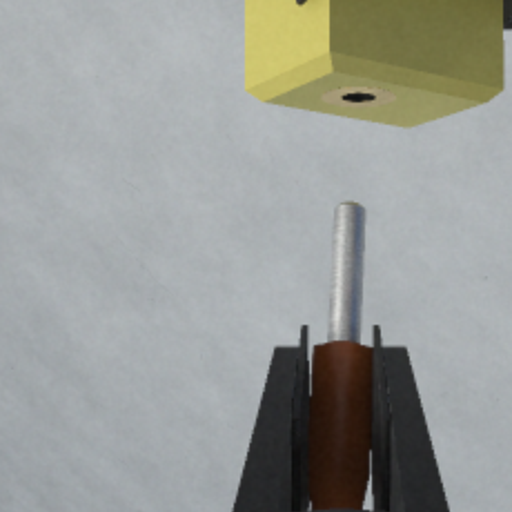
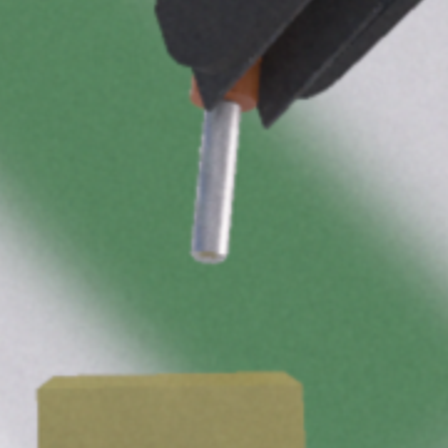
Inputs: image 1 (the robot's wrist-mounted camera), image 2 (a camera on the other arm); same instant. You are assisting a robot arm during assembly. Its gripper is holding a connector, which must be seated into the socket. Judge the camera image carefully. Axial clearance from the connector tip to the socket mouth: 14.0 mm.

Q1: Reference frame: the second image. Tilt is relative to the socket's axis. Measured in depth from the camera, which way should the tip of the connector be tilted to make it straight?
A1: Toward the camera
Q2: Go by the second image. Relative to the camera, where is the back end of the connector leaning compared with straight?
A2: Toward the camera
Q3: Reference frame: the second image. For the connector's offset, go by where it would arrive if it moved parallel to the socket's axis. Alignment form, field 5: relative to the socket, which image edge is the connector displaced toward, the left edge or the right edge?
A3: Right edge
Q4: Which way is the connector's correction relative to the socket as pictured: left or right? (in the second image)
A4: Left
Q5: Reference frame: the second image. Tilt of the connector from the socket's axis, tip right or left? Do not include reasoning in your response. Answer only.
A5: left
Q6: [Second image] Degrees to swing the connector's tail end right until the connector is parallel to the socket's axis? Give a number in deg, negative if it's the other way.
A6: -7
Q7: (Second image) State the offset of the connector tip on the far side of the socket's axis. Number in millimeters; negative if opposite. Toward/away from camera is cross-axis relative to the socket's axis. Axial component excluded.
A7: -0.4
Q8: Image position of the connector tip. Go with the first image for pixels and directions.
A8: (350, 205)
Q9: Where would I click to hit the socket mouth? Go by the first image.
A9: (358, 97)
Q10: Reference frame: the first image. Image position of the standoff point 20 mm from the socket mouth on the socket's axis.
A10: (359, 255)
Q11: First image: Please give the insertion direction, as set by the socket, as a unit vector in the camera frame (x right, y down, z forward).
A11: [0.00, -0.99, 0.10]
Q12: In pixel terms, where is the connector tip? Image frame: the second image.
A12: (208, 260)
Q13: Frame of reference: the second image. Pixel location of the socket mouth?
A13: (195, 386)
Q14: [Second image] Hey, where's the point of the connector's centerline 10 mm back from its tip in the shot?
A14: (216, 171)
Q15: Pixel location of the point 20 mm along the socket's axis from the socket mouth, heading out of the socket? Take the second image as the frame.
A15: (190, 209)
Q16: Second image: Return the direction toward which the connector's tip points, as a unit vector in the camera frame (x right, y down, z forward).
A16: [-0.09, 0.99, -0.08]
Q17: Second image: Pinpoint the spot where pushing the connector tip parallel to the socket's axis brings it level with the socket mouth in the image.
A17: (212, 384)
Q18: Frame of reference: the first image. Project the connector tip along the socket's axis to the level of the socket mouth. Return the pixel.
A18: (349, 94)
